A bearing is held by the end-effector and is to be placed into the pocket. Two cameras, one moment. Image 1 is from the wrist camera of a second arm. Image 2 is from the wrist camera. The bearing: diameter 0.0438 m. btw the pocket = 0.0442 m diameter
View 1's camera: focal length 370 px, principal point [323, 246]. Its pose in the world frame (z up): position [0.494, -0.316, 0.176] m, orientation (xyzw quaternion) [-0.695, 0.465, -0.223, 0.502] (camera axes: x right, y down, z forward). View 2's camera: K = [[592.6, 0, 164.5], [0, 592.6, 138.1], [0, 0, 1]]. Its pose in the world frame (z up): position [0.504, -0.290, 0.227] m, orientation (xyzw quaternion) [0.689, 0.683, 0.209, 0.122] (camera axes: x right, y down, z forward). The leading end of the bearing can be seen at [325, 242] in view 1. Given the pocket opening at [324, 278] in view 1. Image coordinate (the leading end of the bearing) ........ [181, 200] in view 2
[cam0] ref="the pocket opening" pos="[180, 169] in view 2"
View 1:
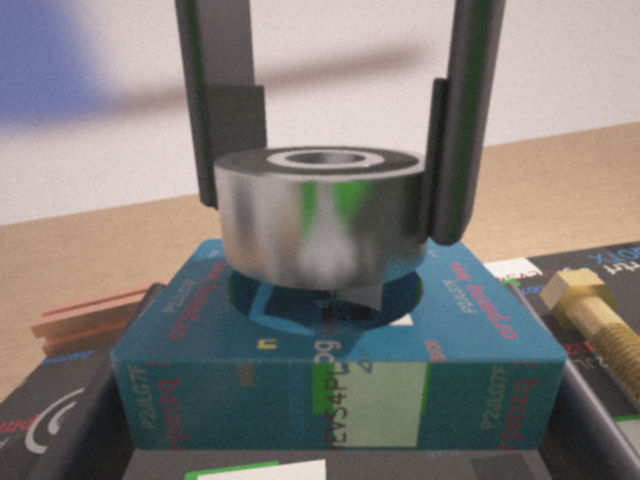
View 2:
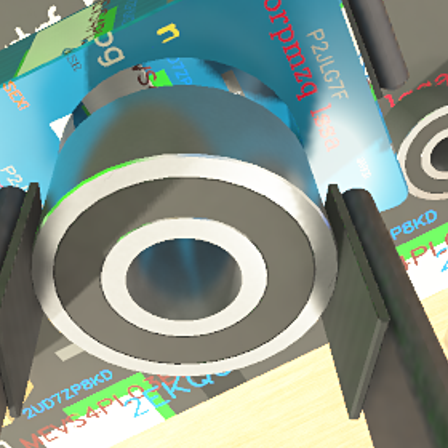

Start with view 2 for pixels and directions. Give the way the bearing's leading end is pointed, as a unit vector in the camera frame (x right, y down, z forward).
[0.01, -0.54, 0.84]

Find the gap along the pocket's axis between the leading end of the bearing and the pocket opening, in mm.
8.9 mm

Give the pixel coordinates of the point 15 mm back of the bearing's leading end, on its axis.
[183, 264]

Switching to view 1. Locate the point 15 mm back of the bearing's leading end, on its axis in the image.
[325, 174]

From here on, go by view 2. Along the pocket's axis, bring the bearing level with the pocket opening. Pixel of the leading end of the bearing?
[180, 169]

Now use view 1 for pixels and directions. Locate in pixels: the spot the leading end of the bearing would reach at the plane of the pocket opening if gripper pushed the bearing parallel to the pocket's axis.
[324, 278]

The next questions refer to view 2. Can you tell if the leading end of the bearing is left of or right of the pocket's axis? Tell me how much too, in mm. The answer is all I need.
0.0 mm

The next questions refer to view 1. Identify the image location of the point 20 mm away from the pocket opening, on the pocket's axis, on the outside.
[325, 193]

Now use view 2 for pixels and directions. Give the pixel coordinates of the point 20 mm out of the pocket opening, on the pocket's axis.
[182, 246]

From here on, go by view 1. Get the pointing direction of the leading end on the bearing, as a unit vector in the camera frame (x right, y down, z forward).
[0.00, 0.93, 0.38]
